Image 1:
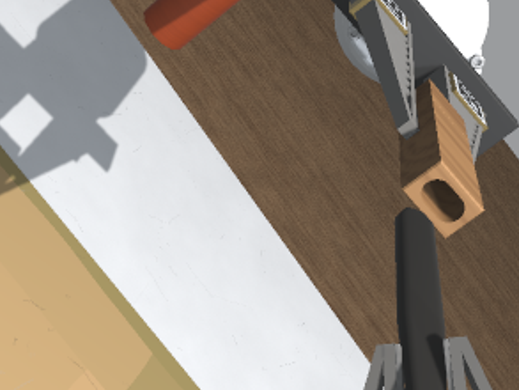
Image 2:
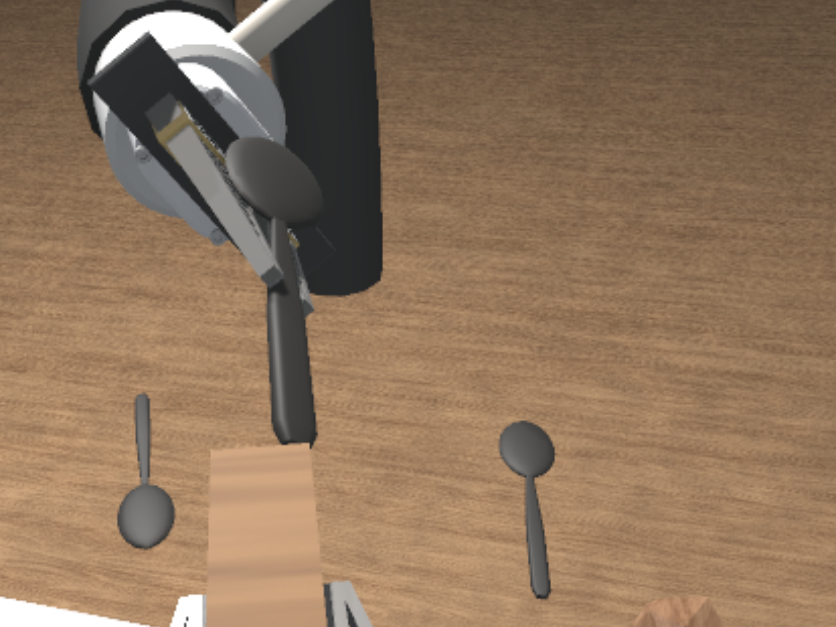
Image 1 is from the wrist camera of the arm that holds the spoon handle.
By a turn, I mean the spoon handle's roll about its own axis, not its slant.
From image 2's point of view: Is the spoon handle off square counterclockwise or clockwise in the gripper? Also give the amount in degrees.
26.1 degrees counterclockwise
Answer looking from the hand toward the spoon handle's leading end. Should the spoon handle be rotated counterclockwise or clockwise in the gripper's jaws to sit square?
Counterclockwise
